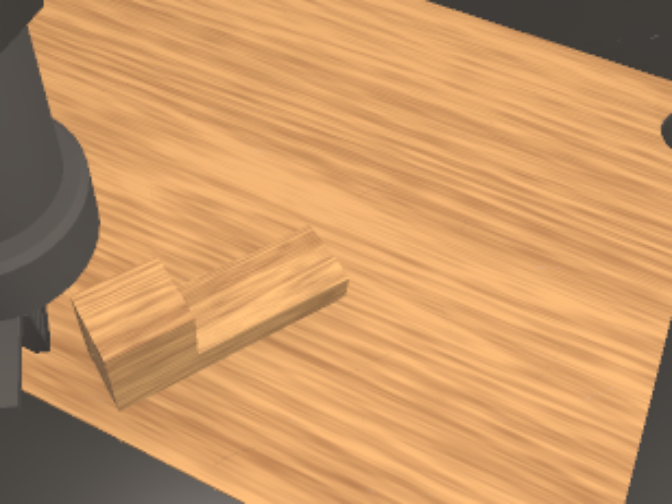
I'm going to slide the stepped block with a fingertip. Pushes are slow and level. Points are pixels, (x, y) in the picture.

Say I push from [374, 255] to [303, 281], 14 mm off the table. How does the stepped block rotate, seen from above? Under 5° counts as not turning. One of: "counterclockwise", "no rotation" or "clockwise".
no rotation
